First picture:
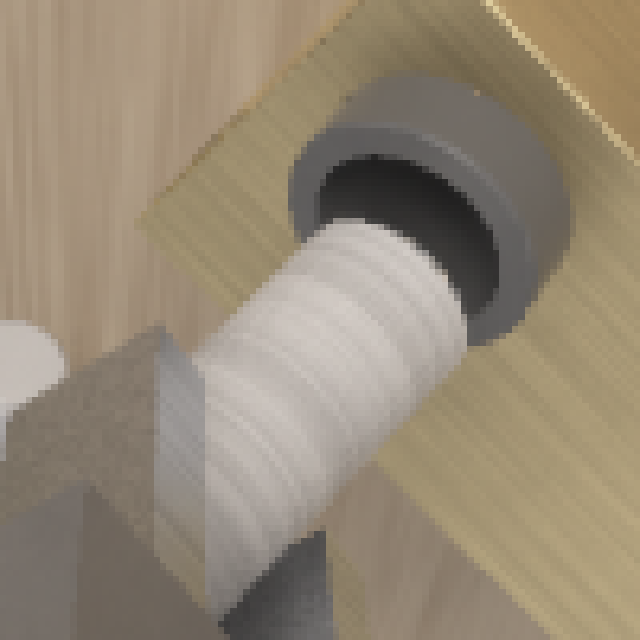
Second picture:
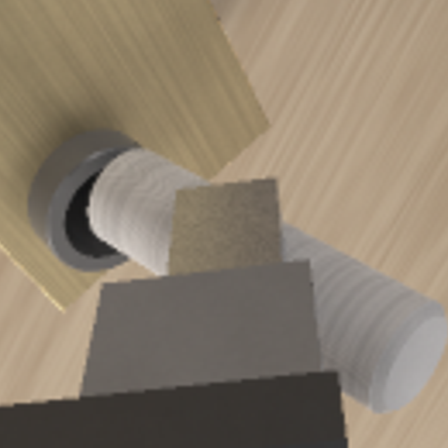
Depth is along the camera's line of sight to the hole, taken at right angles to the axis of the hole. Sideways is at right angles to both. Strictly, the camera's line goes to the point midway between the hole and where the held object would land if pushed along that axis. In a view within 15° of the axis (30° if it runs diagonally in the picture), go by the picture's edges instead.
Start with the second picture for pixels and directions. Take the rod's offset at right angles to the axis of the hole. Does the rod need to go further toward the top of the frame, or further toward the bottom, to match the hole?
Further toward the bottom
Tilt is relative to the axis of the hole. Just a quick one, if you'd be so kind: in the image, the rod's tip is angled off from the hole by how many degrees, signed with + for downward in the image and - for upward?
+9°
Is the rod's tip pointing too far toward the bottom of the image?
Yes
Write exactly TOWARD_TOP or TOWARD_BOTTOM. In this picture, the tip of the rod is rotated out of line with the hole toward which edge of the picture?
TOWARD_BOTTOM
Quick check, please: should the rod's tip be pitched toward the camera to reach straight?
No
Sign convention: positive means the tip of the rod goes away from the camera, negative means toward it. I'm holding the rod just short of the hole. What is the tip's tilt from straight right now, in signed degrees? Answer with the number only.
-5
